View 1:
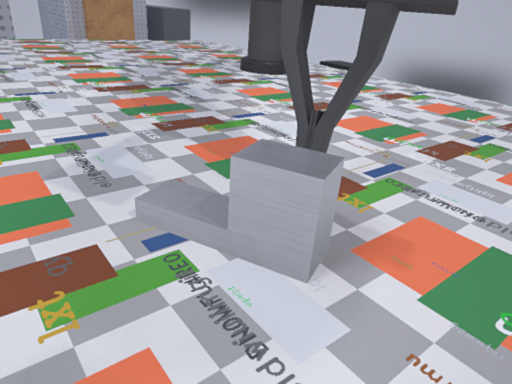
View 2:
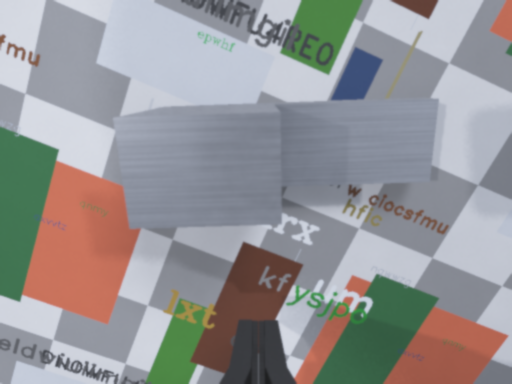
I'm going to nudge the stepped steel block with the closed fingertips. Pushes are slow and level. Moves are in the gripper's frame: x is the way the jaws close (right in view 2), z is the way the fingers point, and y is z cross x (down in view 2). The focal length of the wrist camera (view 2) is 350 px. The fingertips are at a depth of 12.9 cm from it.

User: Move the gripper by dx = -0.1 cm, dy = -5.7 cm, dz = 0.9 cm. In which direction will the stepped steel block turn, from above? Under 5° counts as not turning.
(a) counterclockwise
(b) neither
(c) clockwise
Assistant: b
